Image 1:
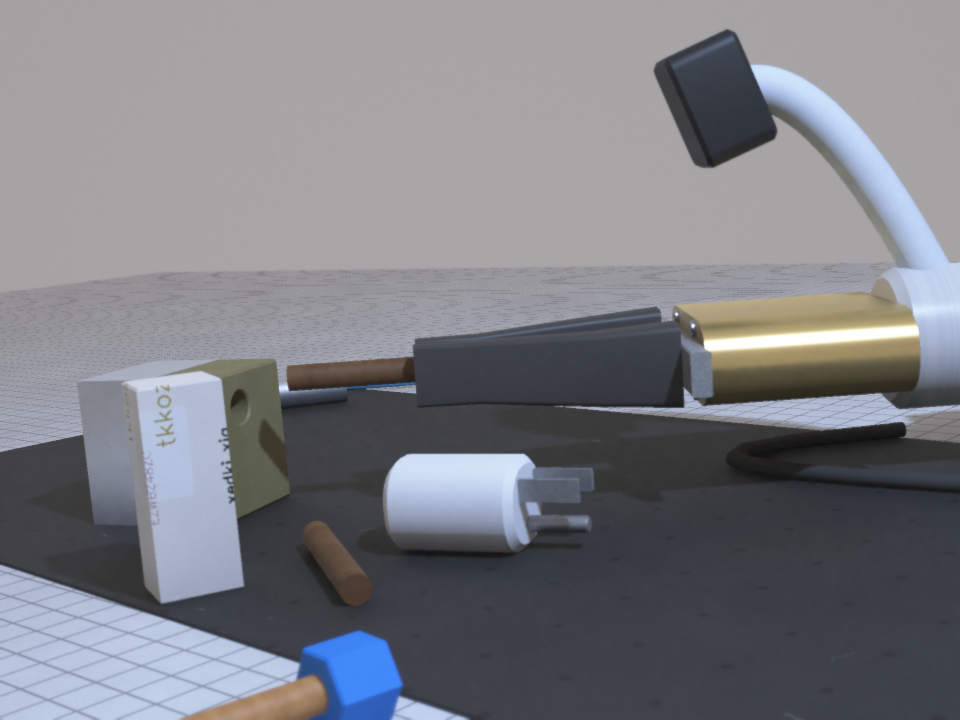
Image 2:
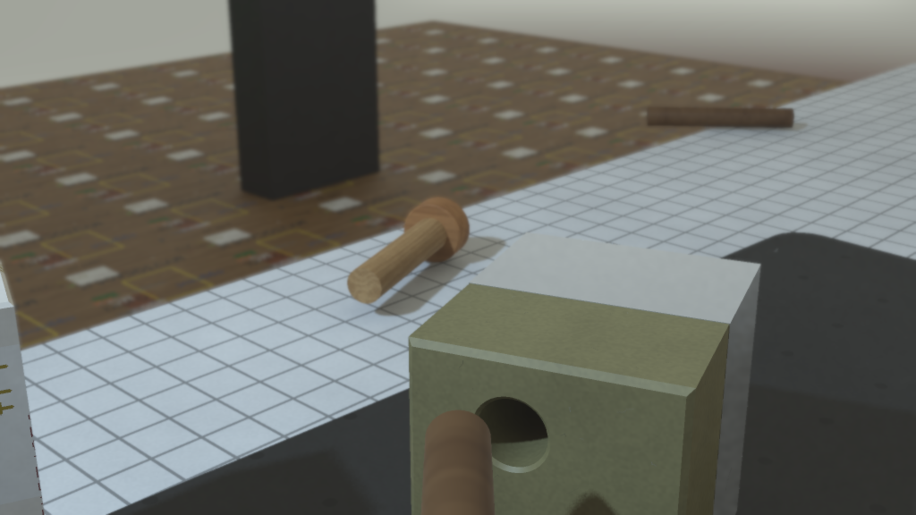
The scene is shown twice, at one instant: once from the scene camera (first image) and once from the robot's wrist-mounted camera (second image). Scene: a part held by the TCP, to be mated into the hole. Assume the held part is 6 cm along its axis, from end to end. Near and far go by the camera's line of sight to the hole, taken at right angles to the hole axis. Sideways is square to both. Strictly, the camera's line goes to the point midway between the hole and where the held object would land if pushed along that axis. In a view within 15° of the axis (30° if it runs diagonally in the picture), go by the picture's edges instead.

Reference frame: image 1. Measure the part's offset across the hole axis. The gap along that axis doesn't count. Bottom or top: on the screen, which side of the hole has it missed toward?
top

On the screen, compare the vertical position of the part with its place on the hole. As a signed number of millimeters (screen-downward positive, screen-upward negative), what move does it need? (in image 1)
+9.0 mm

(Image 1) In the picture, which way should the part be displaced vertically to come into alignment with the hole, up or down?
Down

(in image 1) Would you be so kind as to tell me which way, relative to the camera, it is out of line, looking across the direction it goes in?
Toward the camera

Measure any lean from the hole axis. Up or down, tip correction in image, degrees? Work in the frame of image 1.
Up 3.3°

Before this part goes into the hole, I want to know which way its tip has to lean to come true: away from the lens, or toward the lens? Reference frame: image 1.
Away from the lens

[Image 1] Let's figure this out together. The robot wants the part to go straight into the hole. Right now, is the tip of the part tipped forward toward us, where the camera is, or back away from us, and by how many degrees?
Forward toward us, 23.1 degrees.
